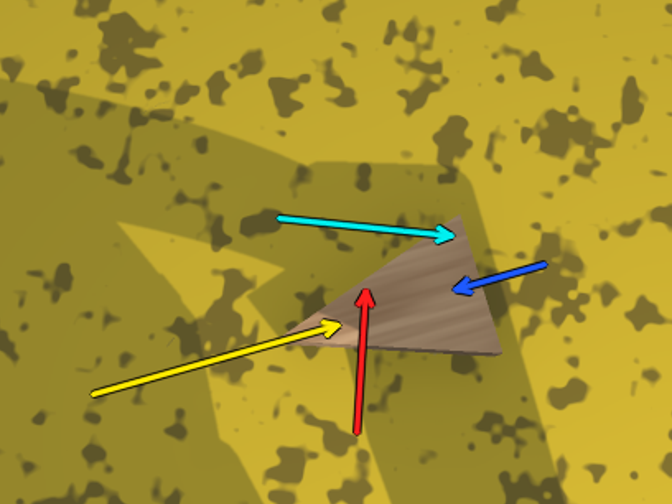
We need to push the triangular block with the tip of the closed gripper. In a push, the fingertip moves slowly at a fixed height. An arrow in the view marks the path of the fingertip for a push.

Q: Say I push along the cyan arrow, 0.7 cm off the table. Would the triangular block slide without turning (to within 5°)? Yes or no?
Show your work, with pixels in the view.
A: The push goes from (279, 218) to (450, 235).
In the view, it goes mostly right.
The center of mass is at (412, 305).
The push's line passes above the center of mass.
Pushing right, above the center of mass, turns it clockwise.
Answer: No
